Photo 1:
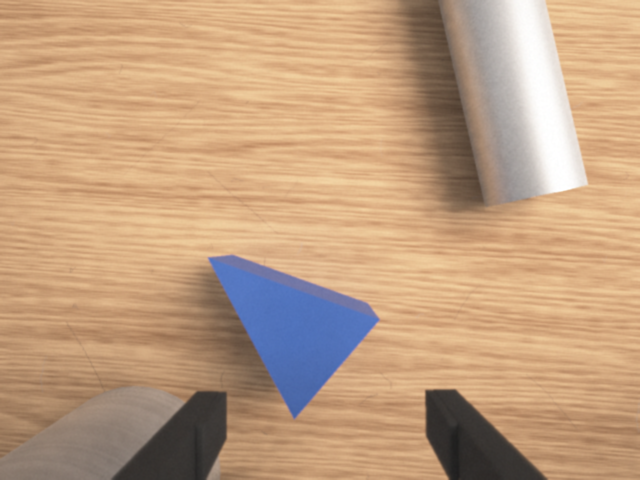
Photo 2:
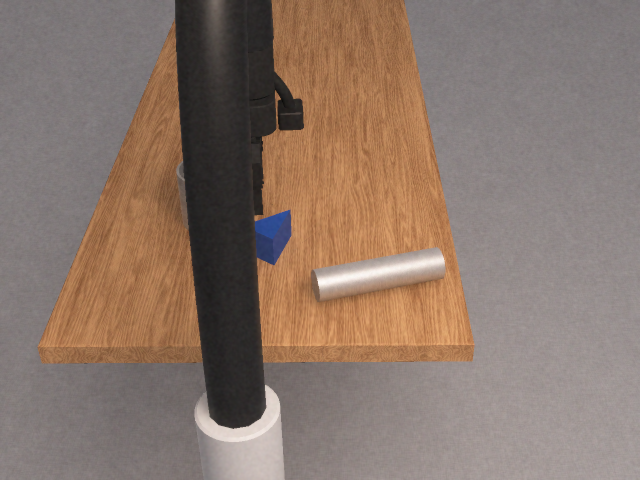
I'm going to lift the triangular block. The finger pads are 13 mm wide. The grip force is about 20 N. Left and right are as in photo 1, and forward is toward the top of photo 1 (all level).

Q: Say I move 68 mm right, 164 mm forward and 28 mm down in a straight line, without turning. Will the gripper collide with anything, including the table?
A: No
